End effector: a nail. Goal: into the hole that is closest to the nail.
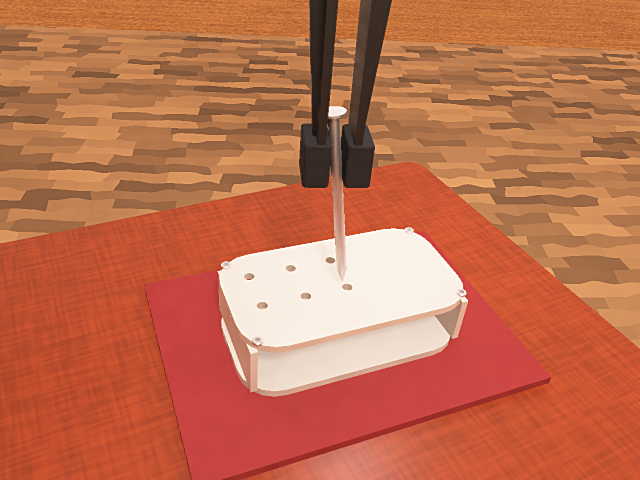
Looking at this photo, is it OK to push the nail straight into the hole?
No. Tilt the nail's rear end 8° right and 2° towards the camera, pivoting on its bottom. Shift the nail 2 mm right and 2 mm away from the camera. Then guide it straight in.
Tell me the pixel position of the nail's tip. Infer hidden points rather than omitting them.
(342, 281)
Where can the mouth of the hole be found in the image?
(347, 287)
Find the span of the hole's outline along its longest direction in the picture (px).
11
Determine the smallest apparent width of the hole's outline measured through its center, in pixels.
7
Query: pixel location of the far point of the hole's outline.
(347, 283)
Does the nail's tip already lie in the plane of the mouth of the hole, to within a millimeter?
no
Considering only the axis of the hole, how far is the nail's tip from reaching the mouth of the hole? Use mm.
5 mm
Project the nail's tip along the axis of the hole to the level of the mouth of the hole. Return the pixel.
(341, 289)
